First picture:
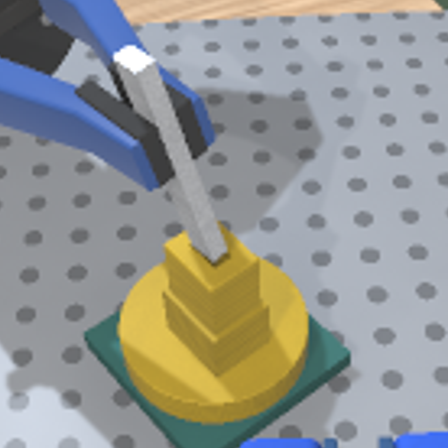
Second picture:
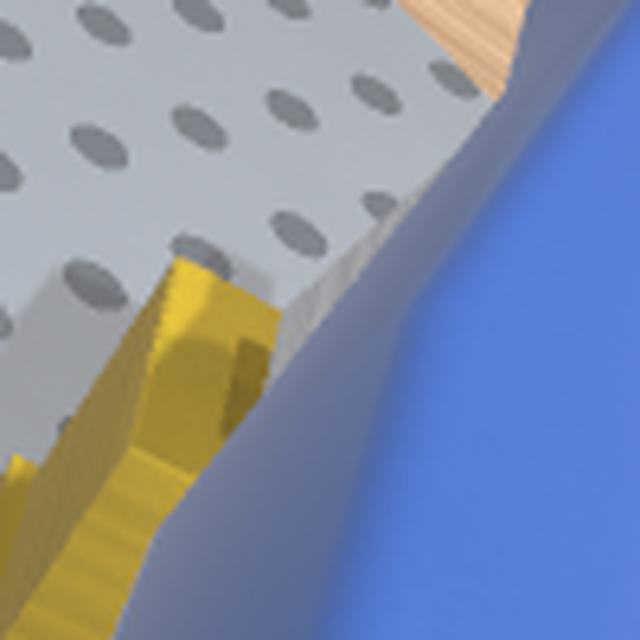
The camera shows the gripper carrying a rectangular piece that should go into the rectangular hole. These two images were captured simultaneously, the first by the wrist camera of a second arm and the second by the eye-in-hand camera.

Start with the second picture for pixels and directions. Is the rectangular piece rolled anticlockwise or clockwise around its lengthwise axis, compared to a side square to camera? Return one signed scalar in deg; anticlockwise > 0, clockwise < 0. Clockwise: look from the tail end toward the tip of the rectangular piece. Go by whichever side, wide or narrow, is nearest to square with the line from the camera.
+23.5
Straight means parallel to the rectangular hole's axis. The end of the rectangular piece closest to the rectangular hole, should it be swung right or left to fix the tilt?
It should be swung right.
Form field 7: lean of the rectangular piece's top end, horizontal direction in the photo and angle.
Right, 10.8°
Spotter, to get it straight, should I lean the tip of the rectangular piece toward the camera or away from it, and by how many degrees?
Toward the camera, 4.9°
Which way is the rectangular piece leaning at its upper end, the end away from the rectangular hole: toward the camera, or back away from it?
Toward the camera
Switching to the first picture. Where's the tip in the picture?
(209, 247)
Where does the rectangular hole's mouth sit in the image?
(211, 250)
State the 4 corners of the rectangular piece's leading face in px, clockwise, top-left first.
(191, 244), (205, 232), (227, 250), (213, 262)
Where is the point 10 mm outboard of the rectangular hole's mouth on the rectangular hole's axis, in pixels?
(209, 231)
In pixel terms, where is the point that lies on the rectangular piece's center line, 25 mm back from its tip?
(189, 197)
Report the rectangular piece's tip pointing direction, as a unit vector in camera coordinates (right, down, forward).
[0.20, 0.65, 0.73]
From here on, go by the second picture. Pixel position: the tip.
(304, 384)
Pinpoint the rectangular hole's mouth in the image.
(276, 408)
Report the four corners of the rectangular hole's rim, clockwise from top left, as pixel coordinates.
(240, 334), (330, 382), (314, 485), (218, 436)
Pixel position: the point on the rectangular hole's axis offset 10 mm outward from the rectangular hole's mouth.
(342, 313)
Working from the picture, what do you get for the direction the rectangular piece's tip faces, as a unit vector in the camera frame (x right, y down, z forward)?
[-0.69, 0.61, 0.39]
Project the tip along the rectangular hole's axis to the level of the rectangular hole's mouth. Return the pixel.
(285, 410)
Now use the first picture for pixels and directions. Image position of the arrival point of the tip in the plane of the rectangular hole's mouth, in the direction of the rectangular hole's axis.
(210, 252)
